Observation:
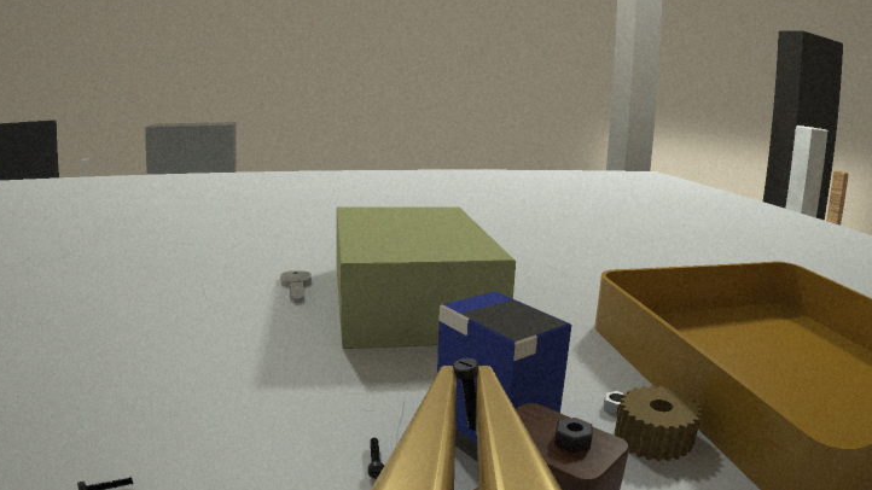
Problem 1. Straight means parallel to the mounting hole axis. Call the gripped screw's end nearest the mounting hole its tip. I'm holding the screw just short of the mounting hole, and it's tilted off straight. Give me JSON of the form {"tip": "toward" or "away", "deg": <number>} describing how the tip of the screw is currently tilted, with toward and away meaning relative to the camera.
{"tip": "away", "deg": 5.6}

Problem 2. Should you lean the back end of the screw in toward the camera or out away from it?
away

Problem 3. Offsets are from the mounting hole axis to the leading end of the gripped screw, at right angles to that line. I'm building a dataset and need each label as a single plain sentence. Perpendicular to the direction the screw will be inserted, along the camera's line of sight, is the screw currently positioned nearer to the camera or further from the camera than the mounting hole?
It is positioned nearer to the camera.

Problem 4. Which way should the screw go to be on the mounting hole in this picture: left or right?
right

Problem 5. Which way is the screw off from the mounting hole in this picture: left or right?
left

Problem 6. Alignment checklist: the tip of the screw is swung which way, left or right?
right

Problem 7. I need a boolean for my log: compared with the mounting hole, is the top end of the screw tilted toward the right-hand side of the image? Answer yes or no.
no

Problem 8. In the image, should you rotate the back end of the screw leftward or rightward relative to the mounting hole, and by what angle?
Rightward, 9.1°
